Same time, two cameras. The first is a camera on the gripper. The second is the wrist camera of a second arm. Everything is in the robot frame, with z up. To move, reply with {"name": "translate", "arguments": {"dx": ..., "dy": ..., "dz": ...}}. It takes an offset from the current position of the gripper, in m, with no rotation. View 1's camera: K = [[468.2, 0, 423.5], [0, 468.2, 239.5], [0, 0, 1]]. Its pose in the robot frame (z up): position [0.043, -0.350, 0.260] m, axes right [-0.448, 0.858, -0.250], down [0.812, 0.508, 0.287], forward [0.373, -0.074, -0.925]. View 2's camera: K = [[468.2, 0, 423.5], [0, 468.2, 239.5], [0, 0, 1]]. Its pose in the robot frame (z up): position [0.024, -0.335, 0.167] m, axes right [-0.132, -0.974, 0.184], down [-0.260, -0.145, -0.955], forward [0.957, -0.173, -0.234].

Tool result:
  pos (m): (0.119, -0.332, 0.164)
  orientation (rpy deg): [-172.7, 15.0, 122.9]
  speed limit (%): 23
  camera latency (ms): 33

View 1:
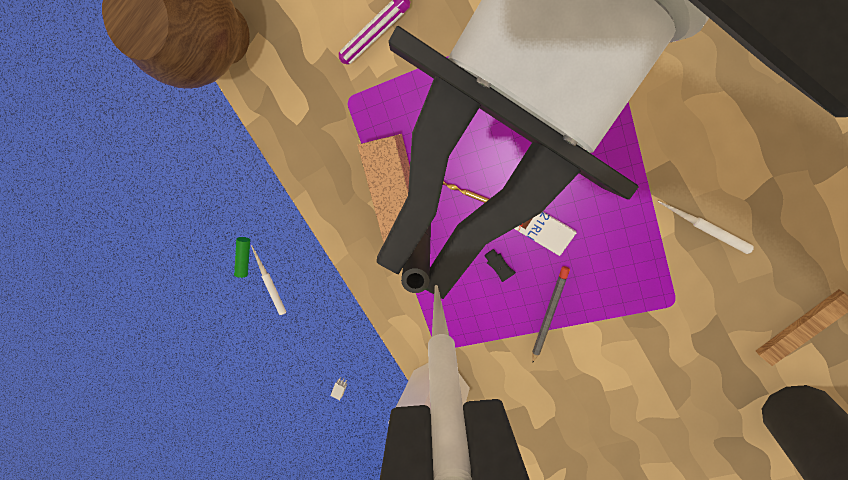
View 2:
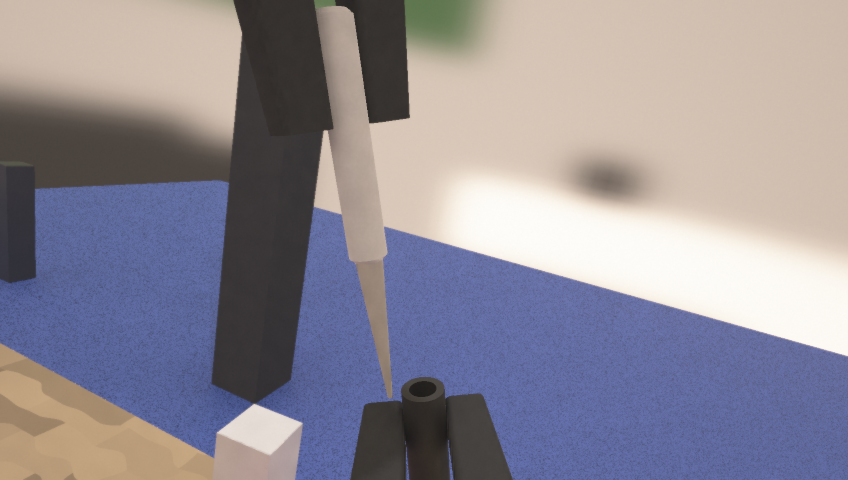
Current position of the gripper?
(0.119, -0.332, 0.164)
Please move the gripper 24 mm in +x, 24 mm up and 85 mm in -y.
{"name": "translate", "arguments": {"dx": 0.024, "dy": -0.085, "dz": 0.024}}
